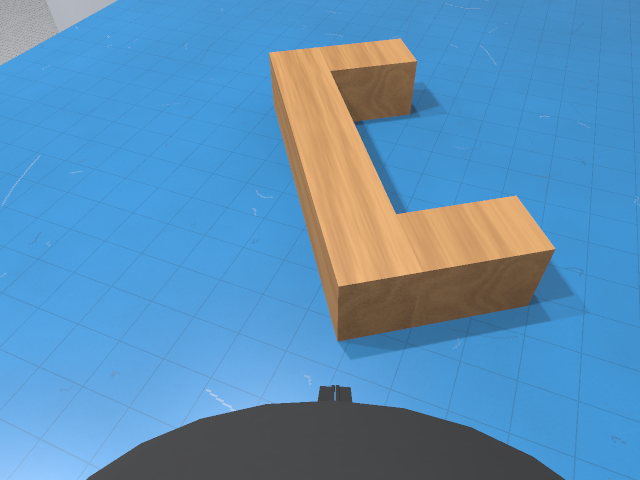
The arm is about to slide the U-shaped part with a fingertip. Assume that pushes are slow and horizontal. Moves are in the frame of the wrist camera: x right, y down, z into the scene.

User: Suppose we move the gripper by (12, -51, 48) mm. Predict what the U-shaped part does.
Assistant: It slides along with almost no turn.

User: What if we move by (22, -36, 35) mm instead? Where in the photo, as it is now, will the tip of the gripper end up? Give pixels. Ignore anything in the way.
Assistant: (402, 242)

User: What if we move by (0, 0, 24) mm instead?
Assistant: (332, 369)
